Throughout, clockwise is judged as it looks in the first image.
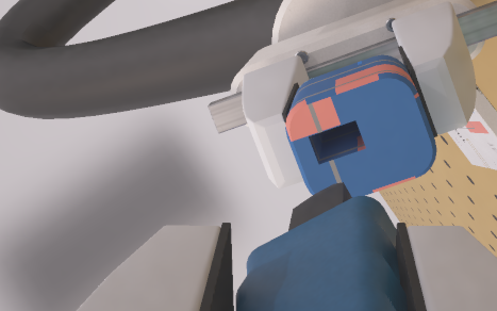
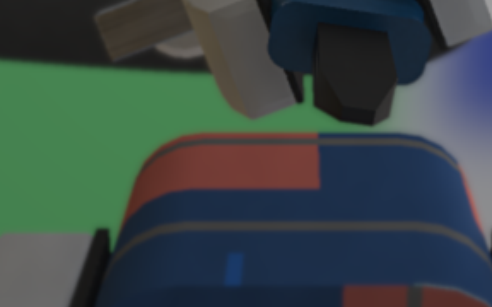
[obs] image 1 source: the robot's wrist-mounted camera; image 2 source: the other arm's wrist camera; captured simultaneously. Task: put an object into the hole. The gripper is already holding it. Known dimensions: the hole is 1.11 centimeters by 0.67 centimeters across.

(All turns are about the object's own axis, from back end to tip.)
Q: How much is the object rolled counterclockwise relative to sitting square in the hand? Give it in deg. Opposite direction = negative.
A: 30
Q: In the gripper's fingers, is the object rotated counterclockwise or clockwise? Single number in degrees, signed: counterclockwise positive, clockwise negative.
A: 30
